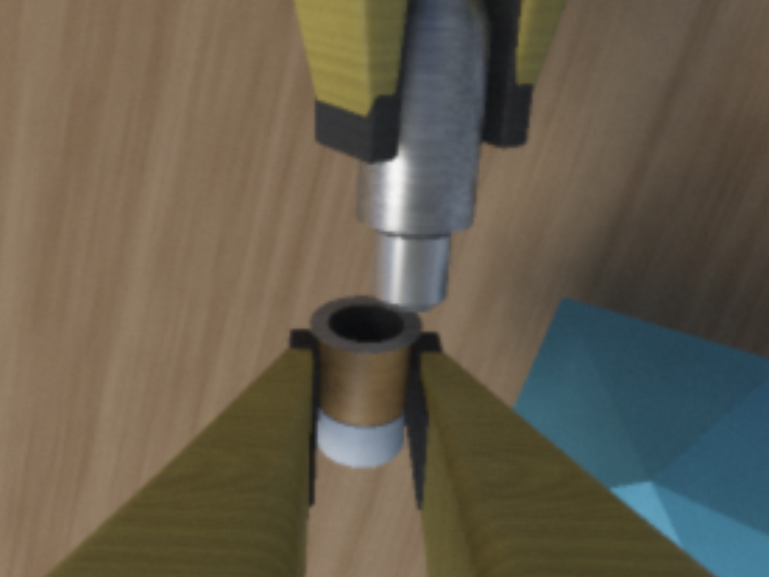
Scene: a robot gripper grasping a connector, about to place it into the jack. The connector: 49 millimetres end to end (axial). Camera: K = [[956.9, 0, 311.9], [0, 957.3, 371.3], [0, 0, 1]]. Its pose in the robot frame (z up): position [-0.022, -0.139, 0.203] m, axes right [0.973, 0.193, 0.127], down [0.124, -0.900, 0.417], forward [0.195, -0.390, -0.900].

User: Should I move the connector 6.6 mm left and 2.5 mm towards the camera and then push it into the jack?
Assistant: No. Swing the connector's tail end 10 degrees towards the camera, pivoting on its tip. Then make that move, and push it straight in.

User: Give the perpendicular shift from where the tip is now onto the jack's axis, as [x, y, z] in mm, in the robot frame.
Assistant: [-6.8, -1.6, 1.0]

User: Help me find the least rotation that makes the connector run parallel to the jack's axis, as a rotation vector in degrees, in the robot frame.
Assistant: [10, 2, 2]

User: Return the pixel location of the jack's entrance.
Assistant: (366, 323)

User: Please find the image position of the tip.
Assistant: (408, 304)

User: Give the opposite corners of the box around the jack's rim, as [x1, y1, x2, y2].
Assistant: [328, 304, 404, 343]

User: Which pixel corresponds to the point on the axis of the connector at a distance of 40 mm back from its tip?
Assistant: (426, 42)

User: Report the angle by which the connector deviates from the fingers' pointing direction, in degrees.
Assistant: 3 degrees

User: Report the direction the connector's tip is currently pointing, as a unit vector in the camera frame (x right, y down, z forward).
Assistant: [-0.03, 0.92, 0.39]

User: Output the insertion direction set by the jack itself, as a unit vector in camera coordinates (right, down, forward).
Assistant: [-0.01, 0.84, 0.55]

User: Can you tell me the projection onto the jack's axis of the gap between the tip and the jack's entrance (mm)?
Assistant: 2.6 mm

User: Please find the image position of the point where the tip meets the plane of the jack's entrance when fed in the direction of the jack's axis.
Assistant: (407, 318)
